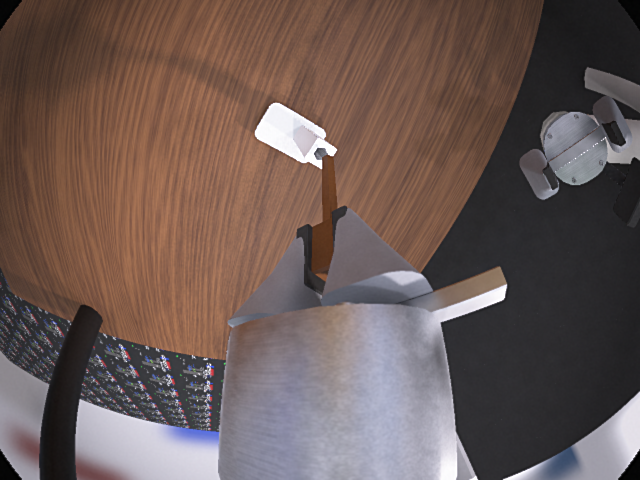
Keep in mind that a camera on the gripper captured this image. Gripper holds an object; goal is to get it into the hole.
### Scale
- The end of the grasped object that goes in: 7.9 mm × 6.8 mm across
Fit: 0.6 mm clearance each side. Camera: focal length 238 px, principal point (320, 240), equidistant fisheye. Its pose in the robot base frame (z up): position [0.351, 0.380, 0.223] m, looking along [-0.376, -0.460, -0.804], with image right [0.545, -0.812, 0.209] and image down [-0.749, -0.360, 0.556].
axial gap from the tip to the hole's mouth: 5.8 mm
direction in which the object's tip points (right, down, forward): [0.00, -0.78, 0.62]
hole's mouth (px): (320, 154)
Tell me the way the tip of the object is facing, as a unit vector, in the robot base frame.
[0.35, -0.01, -0.94]
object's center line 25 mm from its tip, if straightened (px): (340, 172)
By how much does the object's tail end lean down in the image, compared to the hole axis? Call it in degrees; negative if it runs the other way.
17
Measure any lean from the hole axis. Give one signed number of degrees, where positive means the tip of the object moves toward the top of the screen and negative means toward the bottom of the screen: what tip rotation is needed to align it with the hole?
-17
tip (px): (327, 159)
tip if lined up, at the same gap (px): (323, 156)
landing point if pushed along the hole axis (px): (325, 157)
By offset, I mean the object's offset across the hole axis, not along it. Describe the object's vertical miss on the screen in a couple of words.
Too far down
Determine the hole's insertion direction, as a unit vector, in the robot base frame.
[0.00, 0.00, -1.00]
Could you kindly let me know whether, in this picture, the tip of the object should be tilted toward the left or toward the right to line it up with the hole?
The tip should be tilted toward the left.
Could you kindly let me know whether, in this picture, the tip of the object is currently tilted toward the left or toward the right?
The tip is tilted toward the right.
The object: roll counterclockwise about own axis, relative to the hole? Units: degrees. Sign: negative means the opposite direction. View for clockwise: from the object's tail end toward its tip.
-19
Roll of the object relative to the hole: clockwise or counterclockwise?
clockwise
